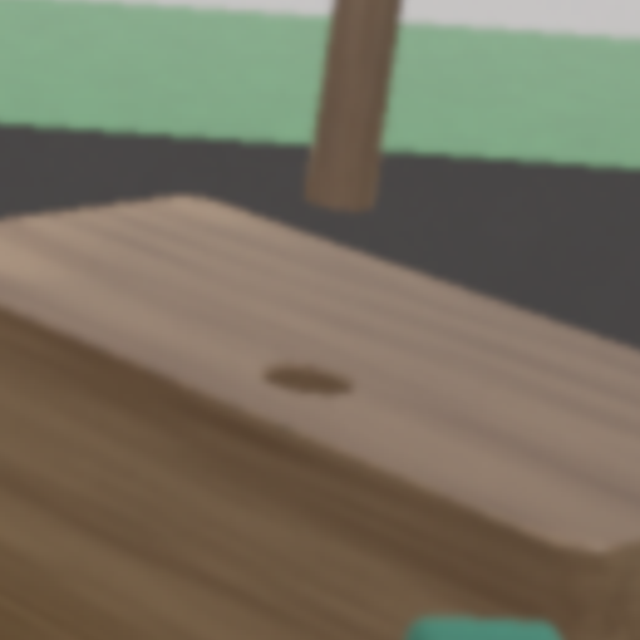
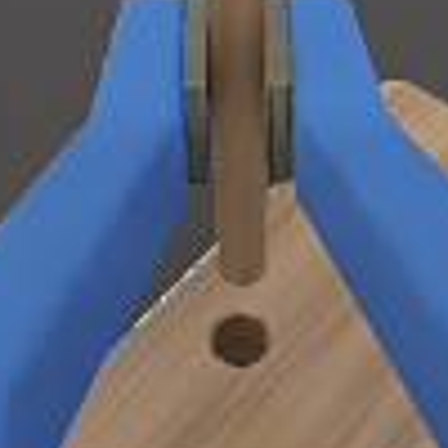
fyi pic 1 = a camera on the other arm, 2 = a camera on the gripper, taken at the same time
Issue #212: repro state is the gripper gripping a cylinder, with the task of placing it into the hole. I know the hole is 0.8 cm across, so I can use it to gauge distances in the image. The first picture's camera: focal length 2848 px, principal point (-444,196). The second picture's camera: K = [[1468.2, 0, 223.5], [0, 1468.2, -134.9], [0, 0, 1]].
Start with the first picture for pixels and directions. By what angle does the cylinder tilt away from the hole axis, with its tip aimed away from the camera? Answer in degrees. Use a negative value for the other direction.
0

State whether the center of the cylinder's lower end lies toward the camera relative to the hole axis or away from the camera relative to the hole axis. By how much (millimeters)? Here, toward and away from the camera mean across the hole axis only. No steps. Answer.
0.5 mm away
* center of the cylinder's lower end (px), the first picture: (338,201)
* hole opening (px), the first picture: (307,378)
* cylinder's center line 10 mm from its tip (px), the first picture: (354,94)
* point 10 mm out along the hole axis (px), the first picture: (322,275)
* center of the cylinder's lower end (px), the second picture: (242,265)
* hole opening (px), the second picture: (240,337)
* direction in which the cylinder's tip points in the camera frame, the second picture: [0.02, 0.77, 0.64]
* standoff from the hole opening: 17.0 mm
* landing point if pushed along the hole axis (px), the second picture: (244,340)
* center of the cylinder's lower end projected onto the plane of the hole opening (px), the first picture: (313,378)
